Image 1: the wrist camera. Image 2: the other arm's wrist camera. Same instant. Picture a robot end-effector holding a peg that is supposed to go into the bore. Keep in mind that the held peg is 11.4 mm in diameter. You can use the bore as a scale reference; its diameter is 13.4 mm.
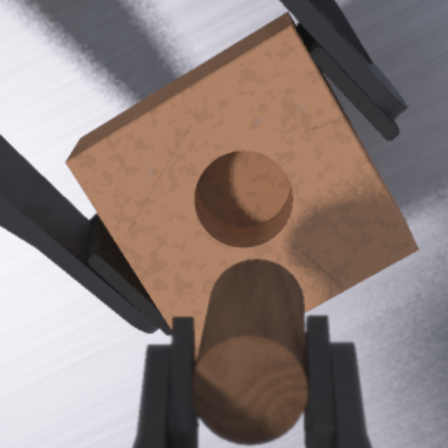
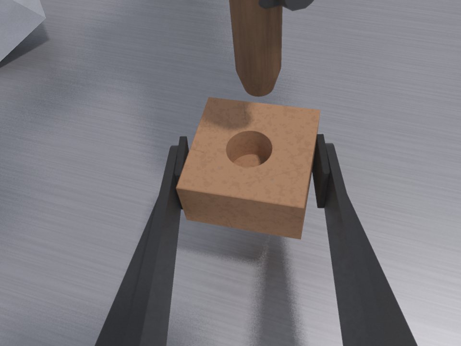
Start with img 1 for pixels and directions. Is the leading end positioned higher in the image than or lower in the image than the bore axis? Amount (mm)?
7.2 mm lower

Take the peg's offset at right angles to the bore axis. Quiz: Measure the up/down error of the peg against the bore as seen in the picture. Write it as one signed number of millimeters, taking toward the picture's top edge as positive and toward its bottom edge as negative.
-7.2 mm

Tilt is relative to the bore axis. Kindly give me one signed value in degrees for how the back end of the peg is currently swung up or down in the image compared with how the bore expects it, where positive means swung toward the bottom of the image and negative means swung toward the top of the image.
-2°

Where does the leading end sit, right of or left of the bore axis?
Right

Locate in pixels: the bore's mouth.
(243, 199)

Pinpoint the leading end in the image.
(258, 290)

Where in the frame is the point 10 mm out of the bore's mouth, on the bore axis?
(243, 217)

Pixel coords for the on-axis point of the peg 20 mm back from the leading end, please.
(253, 337)

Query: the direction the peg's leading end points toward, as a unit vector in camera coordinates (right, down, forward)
[0.06, -0.32, 0.95]

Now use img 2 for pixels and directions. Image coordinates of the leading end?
(259, 85)

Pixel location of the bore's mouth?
(249, 148)

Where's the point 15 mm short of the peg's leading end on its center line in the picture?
(257, 40)

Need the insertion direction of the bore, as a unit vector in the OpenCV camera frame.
[0.08, 0.57, 0.82]

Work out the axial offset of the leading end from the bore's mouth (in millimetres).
18.3

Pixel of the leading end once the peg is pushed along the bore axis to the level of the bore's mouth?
(261, 130)

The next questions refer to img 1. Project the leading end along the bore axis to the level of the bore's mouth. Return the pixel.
(257, 251)

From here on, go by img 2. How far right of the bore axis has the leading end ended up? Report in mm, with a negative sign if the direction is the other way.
3.8
